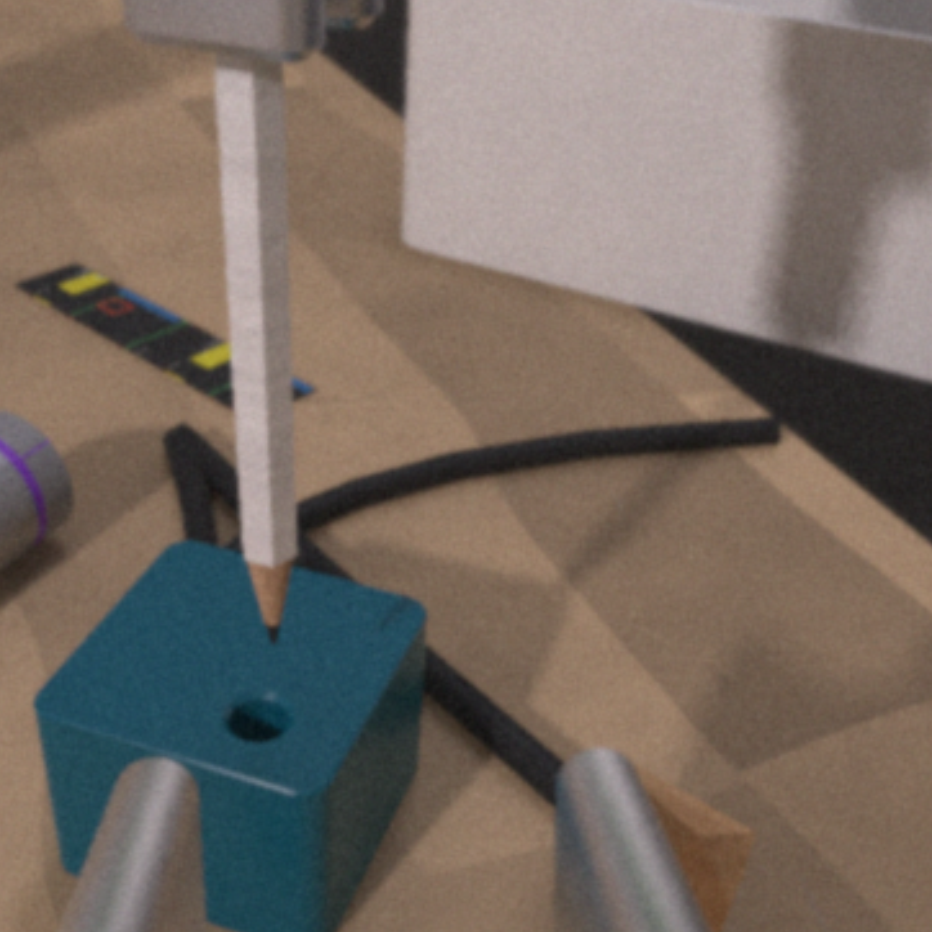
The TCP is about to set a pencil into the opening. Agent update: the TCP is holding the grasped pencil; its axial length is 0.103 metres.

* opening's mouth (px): (258, 716)
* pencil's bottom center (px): (273, 642)
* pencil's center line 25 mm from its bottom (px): (266, 481)
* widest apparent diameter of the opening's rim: 62 px
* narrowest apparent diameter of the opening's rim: 42 px
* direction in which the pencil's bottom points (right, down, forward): [-0.01, 0.79, 0.61]
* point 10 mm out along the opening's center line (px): (256, 659)
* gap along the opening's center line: 13.8 mm
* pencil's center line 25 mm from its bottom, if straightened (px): (268, 476)
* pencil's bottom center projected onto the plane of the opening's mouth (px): (276, 722)

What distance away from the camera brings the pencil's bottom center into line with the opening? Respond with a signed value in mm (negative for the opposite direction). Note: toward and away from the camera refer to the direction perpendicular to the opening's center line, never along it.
1.3

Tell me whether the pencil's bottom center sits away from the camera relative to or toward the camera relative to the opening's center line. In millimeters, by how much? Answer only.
1.3 mm toward

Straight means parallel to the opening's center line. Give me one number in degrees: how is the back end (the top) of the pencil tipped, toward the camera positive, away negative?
+2°

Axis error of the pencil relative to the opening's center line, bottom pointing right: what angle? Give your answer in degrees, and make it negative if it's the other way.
1

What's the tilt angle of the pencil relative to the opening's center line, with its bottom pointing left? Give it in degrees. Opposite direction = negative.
-1
